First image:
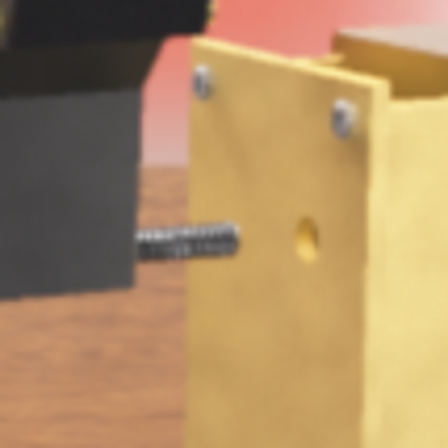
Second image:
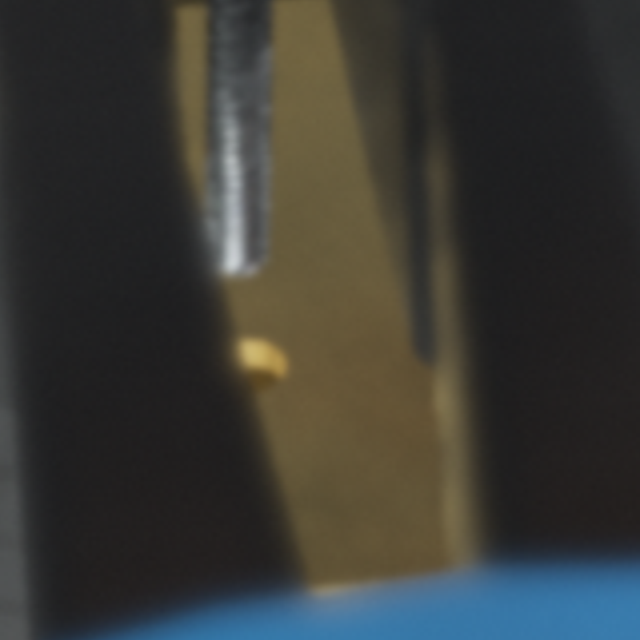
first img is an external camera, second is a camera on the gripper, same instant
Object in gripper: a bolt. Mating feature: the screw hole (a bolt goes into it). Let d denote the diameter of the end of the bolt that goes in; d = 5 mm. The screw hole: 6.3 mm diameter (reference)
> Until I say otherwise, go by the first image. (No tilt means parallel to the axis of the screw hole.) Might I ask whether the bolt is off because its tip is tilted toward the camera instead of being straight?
Yes
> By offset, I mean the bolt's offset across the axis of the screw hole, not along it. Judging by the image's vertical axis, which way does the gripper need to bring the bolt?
Down
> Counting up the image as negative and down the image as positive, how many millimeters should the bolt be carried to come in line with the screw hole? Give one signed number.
+0.9 mm
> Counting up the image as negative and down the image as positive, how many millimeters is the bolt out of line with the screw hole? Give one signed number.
-0.9 mm
